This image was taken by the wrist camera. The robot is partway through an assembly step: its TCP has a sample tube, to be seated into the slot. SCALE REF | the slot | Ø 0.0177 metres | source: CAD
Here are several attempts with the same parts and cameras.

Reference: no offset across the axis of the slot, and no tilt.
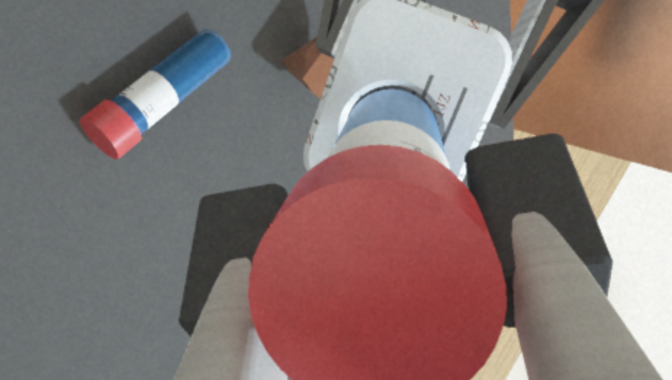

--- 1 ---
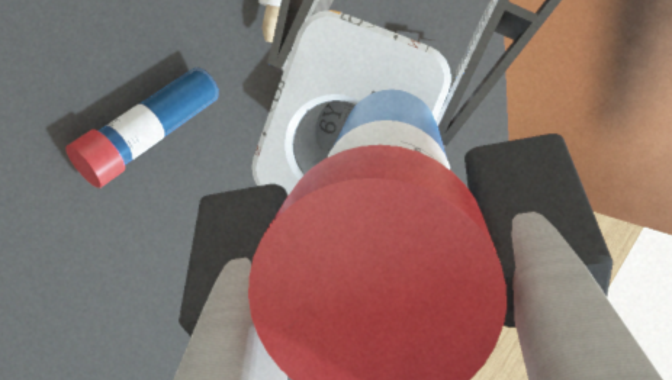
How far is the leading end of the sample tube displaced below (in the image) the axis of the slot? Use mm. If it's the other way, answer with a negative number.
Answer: -2.7

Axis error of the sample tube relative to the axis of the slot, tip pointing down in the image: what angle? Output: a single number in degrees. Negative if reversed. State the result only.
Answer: -6

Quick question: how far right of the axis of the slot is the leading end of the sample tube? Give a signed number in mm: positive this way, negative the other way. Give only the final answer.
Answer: 10.8

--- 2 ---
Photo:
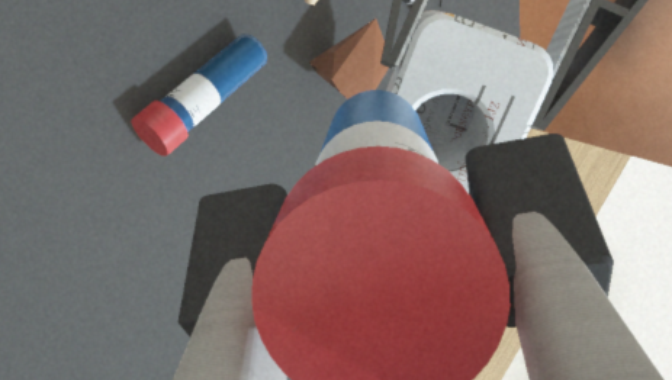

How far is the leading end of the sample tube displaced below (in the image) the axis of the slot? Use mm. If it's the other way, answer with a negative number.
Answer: -4.1

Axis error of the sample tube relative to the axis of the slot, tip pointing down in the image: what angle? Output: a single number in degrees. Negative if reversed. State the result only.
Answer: 0

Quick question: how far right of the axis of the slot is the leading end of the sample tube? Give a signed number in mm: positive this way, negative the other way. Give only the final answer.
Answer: -14.9

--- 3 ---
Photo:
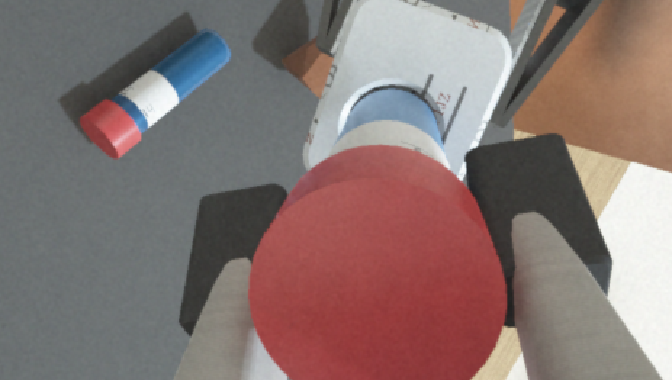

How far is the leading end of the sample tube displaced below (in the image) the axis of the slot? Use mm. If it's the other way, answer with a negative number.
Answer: 0.1

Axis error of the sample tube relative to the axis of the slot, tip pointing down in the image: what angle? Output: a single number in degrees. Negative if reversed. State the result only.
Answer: 0

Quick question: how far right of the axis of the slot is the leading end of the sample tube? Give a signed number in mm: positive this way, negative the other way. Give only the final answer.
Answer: 0.0

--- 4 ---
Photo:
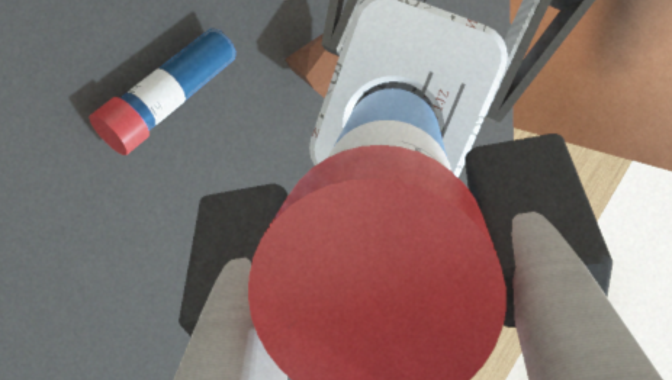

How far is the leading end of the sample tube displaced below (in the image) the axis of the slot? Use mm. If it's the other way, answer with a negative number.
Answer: -0.2

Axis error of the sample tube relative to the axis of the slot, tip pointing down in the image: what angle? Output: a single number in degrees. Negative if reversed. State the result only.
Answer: 0

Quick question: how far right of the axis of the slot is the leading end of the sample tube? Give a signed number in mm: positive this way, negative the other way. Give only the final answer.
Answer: 0.0

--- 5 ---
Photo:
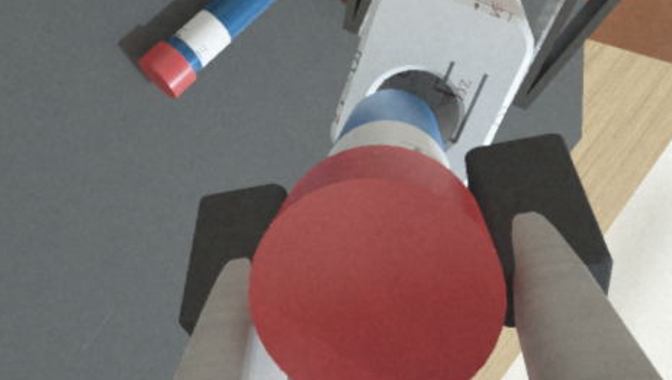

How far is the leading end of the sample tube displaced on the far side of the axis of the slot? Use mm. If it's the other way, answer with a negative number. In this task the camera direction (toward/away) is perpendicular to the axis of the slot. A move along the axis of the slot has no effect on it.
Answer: 1.8

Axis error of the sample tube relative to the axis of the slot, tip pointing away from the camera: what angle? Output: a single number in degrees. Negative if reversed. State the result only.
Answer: 11

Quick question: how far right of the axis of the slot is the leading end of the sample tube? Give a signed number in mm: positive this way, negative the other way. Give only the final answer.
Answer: -2.8

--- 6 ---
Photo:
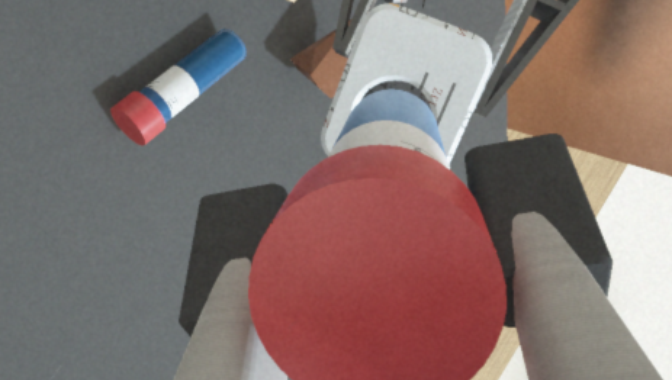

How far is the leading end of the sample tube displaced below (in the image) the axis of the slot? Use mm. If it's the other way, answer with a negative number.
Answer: -2.0

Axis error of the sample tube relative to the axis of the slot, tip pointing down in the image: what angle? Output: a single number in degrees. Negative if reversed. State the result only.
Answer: 0

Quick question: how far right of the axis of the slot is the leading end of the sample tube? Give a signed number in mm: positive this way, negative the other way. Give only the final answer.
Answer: -0.1

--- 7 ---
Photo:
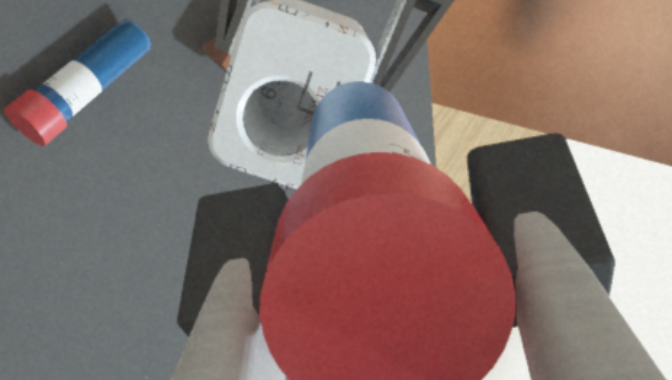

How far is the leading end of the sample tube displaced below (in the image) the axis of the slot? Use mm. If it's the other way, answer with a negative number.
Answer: -4.2

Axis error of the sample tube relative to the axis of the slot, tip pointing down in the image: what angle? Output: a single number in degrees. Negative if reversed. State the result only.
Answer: 0

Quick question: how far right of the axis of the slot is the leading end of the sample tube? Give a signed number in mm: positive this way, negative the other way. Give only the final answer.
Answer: 16.6
